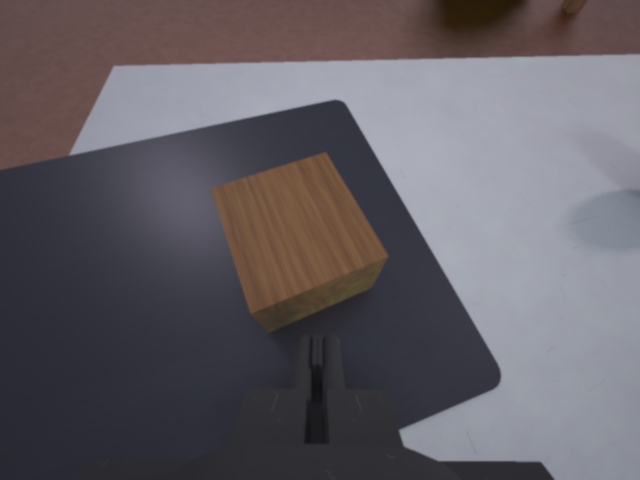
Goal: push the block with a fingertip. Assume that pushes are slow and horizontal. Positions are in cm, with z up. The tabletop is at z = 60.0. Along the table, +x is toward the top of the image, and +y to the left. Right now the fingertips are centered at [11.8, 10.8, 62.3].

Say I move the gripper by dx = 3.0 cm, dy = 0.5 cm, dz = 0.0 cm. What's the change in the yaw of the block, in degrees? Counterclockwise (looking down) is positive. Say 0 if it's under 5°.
0
